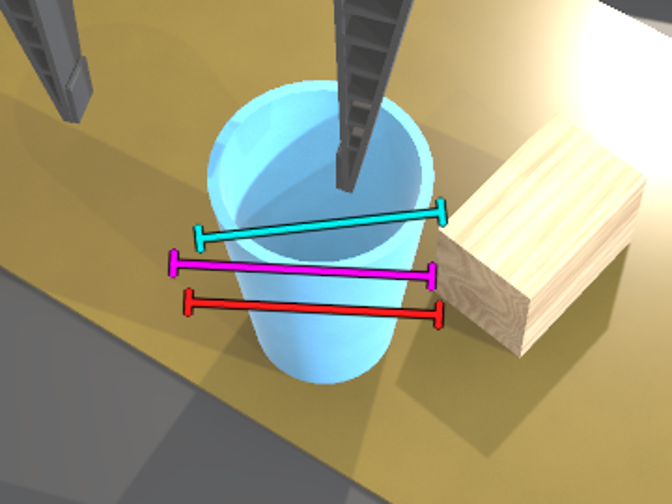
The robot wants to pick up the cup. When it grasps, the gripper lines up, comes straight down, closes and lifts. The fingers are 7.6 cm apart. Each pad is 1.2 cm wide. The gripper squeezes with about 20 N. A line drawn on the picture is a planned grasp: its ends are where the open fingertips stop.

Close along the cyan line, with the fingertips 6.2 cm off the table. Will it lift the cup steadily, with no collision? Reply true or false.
true
